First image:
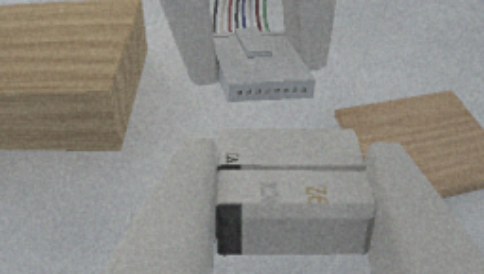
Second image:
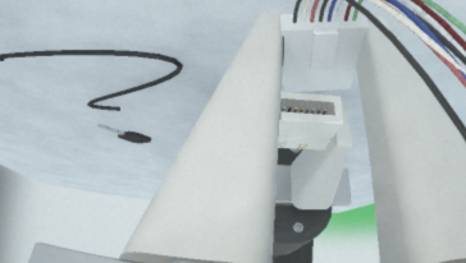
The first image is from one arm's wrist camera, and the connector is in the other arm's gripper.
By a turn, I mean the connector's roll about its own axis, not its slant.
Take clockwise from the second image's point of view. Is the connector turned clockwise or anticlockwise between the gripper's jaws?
anticlockwise
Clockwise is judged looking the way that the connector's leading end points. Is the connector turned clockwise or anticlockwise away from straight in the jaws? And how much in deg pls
5 degrees anticlockwise
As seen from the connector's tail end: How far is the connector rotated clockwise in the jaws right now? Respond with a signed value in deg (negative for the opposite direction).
-5
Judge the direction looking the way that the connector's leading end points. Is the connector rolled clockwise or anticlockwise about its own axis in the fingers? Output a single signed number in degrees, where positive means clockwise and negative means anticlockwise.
-5
